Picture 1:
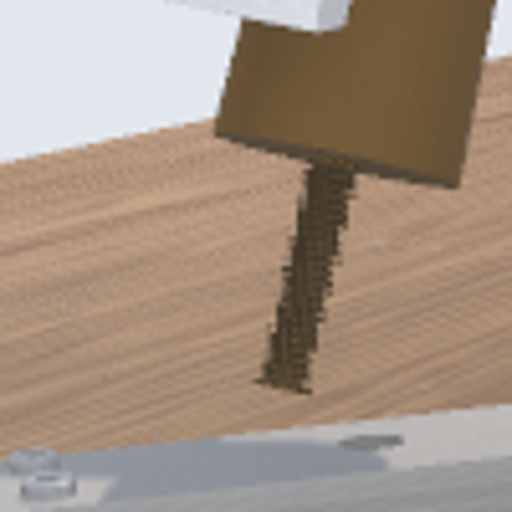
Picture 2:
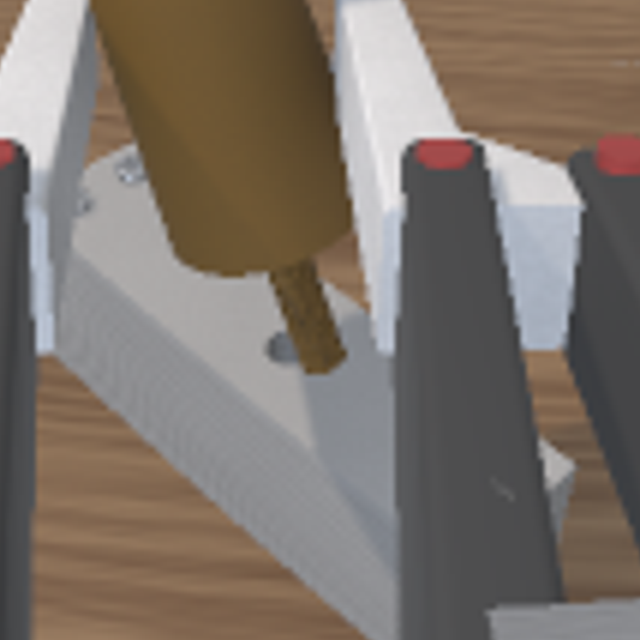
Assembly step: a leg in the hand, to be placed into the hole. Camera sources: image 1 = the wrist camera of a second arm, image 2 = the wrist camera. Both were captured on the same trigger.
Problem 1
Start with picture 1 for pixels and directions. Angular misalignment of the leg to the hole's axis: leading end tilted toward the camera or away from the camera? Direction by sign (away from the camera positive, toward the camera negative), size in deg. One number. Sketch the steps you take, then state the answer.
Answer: If it were straight, the leg would be seen about 78° from end-on
It's seen about 89° from end-on
Its top leans 89 - 78 = 11° away from the camera, so its leading end points toward the camera
=> -11
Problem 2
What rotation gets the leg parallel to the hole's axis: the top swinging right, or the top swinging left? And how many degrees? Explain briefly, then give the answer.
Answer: Leading end at (281, 389)
30 mm back along its center line: (351, 90)
If it were straight, that would be at (261, 84)
The difference has a component of 88.9 px right
At about 10.39 px/mm, that's 88.9 / 10.39 = 8.6 mm
Its top leans asin(8.6 / 30) = 17° that way, so its leading end points left
=> Left, 17°
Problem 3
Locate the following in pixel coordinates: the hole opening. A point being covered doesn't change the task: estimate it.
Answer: (372, 442)
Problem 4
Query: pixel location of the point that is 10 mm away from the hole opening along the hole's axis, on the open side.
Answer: (366, 342)
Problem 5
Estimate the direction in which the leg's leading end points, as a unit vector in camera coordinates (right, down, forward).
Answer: [-0.22, 0.97, 0.07]
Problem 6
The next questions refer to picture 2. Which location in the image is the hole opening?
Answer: (290, 347)
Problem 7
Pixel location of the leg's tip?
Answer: (323, 360)
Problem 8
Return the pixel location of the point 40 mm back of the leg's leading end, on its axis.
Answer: (227, 87)
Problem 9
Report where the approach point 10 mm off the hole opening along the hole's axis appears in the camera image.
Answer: (292, 293)
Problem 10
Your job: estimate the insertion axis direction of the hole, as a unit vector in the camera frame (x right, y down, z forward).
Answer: [0.01, 0.85, 0.53]
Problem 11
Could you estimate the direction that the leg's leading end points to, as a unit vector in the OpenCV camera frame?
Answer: [0.30, 0.88, 0.36]
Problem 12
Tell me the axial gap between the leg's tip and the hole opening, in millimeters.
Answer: 5.8 mm
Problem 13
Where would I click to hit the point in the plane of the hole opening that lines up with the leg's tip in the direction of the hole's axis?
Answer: (322, 391)
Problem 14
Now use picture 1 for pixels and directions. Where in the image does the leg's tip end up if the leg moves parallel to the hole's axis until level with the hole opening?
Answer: (285, 446)
